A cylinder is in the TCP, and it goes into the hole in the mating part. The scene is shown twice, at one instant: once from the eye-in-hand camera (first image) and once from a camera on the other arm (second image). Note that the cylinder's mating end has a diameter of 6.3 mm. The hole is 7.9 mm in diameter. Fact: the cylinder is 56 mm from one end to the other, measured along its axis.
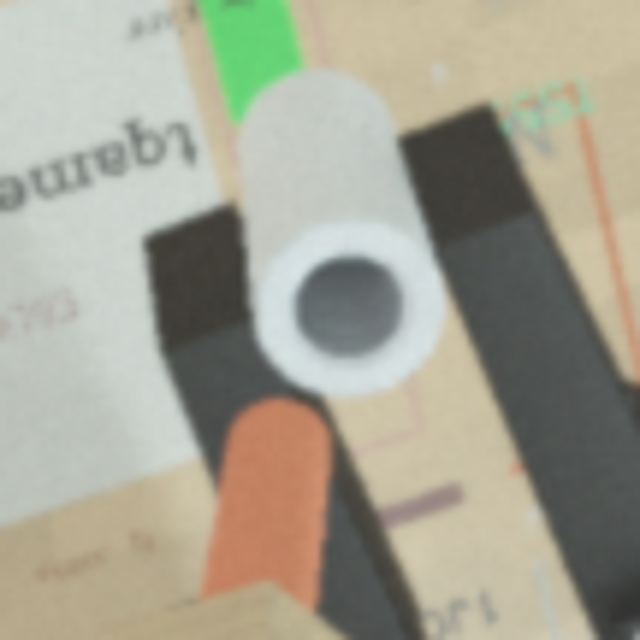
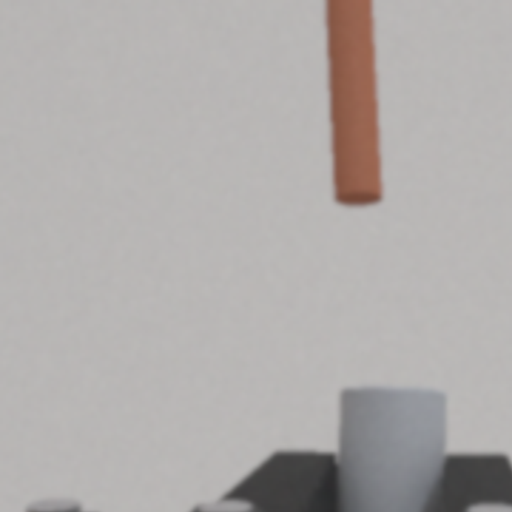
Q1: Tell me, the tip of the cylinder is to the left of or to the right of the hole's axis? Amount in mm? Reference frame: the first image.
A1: 5.9 mm left
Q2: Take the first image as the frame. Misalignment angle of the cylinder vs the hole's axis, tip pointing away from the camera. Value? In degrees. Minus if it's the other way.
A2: 1
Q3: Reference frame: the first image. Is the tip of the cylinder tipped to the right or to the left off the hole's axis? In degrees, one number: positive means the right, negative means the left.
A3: 5
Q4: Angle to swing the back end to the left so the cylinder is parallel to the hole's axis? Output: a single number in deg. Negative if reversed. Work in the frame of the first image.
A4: -5
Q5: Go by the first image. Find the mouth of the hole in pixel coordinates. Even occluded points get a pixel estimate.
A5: [349, 310]
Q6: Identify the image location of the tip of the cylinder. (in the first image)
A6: [279, 447]
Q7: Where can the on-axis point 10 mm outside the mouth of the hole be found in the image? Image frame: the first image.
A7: [358, 358]
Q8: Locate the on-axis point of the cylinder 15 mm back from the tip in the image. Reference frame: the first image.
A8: [265, 544]
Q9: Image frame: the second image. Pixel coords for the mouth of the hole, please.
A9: [394, 390]
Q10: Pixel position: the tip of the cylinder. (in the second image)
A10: [358, 199]
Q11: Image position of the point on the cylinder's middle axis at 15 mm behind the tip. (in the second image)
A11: [353, 90]
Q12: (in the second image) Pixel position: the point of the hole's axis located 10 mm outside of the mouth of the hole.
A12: [396, 312]
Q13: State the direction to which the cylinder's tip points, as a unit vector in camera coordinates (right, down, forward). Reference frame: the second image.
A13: [0.06, 0.99, -0.14]
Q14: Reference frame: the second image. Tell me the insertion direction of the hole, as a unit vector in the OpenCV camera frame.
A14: [-0.02, 0.99, -0.10]
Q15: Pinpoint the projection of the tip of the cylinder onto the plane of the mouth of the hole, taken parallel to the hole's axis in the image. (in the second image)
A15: [351, 390]
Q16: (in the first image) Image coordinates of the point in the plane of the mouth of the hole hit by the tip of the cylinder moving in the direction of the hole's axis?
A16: [265, 313]
